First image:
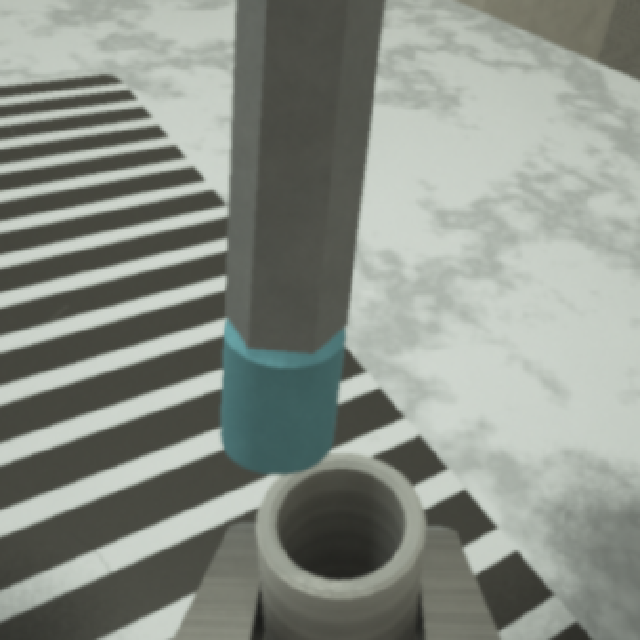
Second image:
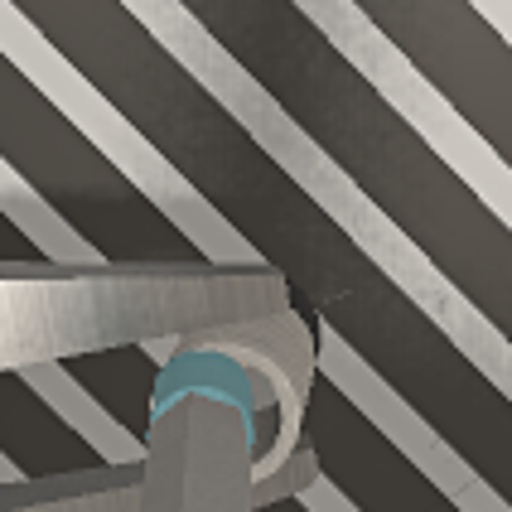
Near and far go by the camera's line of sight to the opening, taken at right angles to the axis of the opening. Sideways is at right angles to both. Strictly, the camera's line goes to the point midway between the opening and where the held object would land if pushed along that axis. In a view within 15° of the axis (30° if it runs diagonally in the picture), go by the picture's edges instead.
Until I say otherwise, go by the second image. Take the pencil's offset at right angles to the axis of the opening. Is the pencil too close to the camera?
Yes.

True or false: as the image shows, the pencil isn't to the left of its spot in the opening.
False

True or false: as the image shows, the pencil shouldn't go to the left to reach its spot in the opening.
True

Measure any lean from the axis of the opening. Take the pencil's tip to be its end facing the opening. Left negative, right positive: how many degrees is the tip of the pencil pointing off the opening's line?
-7°
